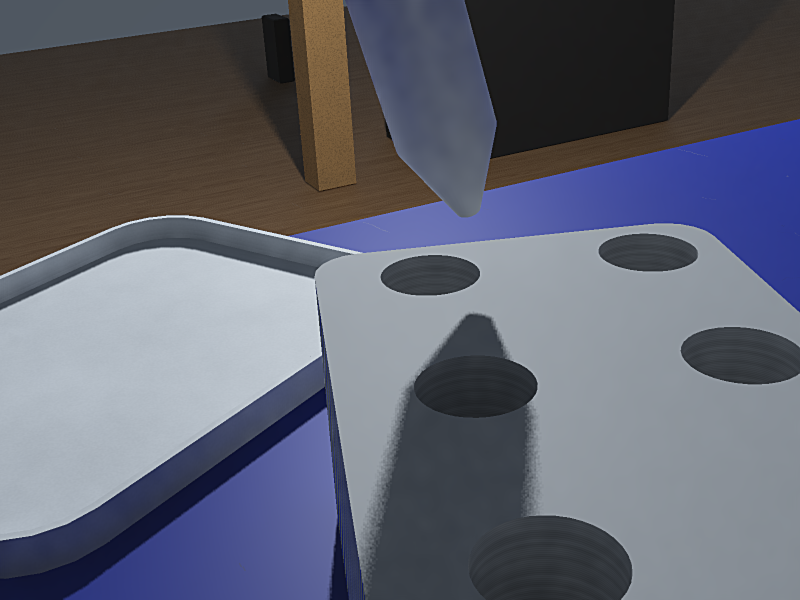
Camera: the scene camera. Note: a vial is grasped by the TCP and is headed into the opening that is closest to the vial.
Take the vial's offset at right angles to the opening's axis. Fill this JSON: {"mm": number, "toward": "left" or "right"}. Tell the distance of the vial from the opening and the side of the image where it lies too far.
{"mm": 8.8, "toward": "right"}
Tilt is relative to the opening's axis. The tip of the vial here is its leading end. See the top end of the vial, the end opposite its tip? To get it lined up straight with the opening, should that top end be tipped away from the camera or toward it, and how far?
Away from the camera, 13 degrees.
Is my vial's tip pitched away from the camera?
Yes.
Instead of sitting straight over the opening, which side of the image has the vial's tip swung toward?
Right
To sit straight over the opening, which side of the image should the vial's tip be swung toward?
Left
